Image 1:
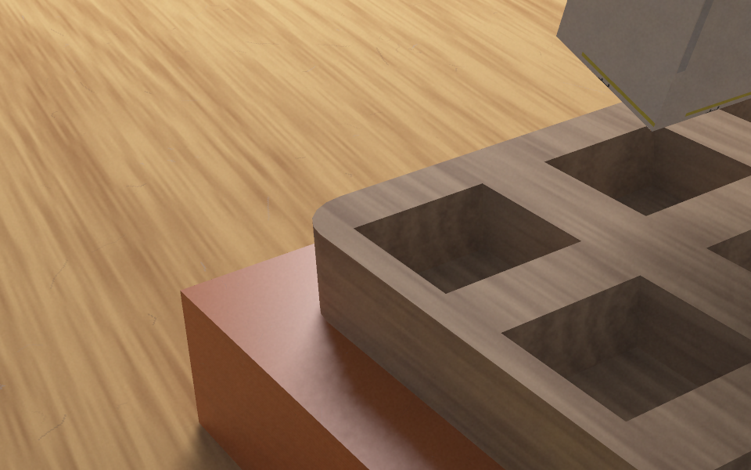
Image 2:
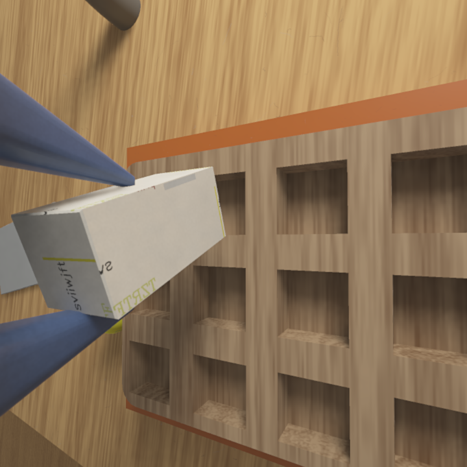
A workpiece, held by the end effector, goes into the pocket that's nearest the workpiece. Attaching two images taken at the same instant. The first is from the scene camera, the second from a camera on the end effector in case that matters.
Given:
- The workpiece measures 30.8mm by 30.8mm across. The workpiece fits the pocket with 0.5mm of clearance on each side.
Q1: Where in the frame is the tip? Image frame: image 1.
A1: (660, 66)

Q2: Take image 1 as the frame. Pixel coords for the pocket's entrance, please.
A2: (650, 166)

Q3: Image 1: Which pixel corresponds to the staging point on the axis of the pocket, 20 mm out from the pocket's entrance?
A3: (654, 78)

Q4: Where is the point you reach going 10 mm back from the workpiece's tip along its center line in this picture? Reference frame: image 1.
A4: (675, 26)

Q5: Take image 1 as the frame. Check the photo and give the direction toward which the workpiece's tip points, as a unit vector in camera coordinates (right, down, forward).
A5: [-0.15, 0.69, 0.71]

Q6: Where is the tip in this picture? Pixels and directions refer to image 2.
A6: (190, 204)

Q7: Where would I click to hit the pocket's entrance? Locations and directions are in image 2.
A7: (218, 204)

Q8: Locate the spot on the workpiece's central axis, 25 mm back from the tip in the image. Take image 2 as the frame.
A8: (155, 221)

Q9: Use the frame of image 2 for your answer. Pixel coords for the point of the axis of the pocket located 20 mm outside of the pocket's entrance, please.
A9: (195, 200)

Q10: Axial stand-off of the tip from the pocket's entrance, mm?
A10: 23.2 mm

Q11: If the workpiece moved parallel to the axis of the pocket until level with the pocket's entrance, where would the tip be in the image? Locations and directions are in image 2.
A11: (217, 208)

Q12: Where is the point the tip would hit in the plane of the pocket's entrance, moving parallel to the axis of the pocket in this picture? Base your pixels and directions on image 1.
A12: (655, 170)

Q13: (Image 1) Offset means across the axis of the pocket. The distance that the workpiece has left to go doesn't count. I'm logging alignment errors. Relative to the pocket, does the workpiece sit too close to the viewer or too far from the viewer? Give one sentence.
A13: It sits too close to the viewer.

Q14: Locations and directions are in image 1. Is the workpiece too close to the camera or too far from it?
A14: Too close

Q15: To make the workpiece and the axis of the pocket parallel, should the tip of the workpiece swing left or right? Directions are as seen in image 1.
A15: right

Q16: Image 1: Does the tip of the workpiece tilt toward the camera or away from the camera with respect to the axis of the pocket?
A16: away

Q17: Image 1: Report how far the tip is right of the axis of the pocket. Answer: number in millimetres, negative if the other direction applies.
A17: 1.0

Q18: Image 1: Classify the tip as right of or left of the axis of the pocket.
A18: right

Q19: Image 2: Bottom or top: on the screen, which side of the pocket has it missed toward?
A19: bottom
